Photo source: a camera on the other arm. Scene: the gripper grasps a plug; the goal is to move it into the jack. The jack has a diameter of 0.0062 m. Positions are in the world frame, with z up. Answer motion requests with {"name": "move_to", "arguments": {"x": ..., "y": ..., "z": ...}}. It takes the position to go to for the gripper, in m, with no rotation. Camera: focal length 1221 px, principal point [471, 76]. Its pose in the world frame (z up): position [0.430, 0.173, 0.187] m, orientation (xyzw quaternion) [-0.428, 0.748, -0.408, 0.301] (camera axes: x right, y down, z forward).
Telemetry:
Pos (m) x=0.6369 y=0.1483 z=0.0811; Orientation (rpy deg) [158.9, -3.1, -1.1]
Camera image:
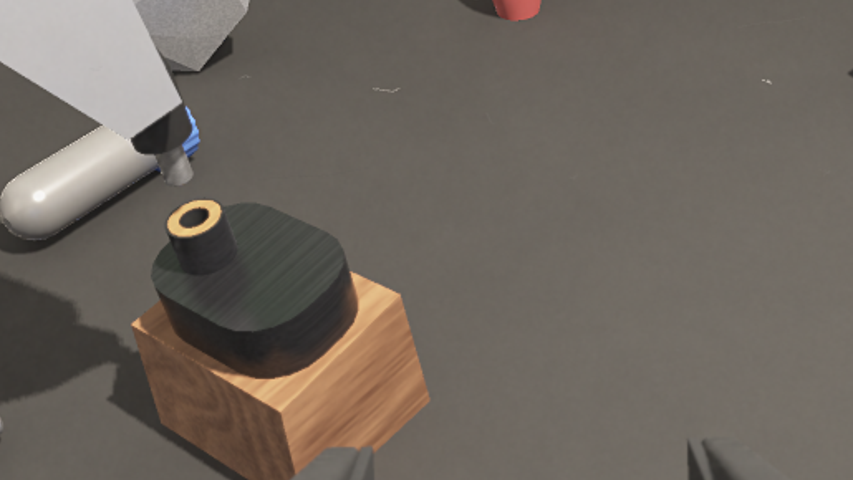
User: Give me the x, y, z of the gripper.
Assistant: x=0.6369 y=0.1483 z=0.0811
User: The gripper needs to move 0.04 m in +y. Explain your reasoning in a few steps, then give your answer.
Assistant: Now at x=0.6369 y=0.1483 z=0.0811
Move by x=0.0000 y=0.0400 z=0.0000
x: 0.6369 + 0.0000 = 0.6369
y: 0.1483 + 0.0400 = 0.1883
z: 0.0811 + 0.0000 = 0.0811
So: {"name": "move_to", "arguments": {"x": 0.6369, "y": 0.1883, "z": 0.0811}}
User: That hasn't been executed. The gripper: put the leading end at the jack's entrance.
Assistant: {"name": "move_to", "arguments": {"x": 0.6350, "y": 0.1478, "z": 0.0730}}
